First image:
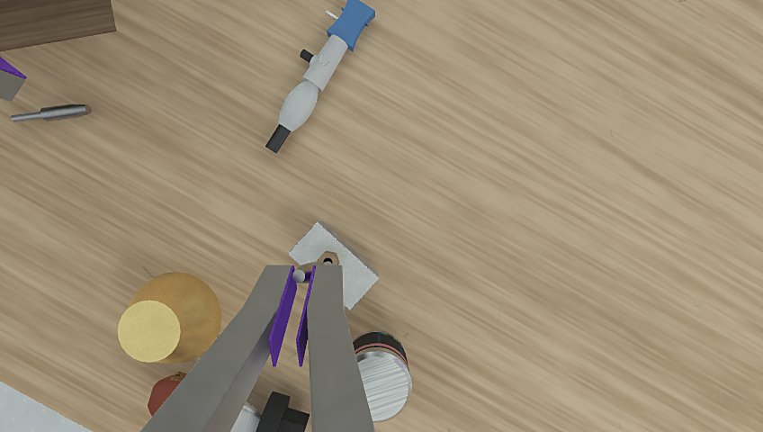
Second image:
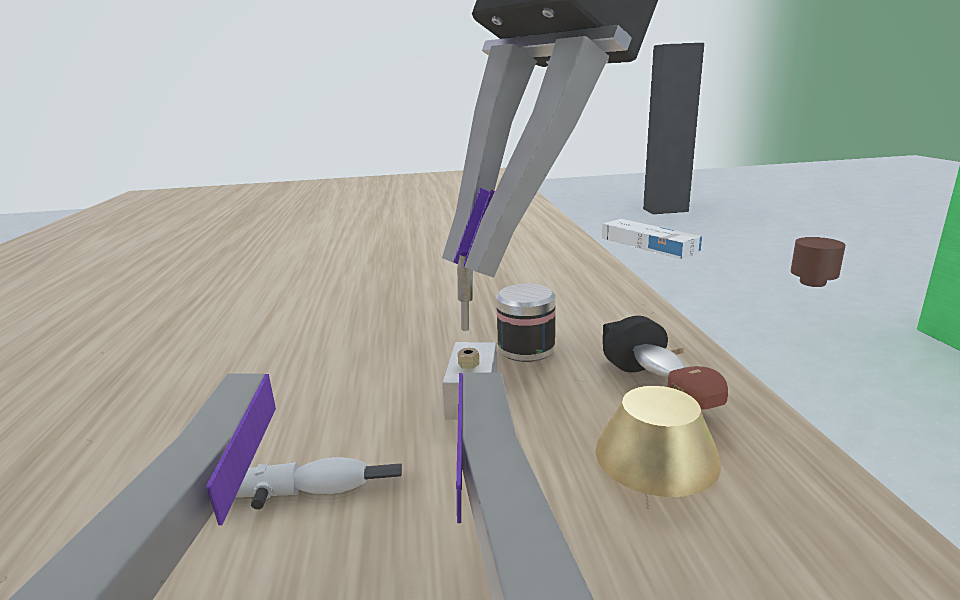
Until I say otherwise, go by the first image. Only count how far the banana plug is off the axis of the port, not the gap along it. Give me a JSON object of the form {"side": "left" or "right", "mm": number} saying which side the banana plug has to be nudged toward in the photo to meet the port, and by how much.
{"side": "left", "mm": 2}
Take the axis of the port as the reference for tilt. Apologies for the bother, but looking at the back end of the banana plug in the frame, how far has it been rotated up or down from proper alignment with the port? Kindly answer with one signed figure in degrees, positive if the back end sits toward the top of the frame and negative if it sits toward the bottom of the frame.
+2.1°
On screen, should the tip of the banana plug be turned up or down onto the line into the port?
up
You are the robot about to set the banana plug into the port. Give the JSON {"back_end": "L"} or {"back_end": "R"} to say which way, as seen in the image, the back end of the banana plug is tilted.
{"back_end": "L"}
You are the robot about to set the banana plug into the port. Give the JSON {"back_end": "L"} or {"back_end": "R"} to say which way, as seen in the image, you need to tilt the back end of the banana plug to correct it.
{"back_end": "R"}
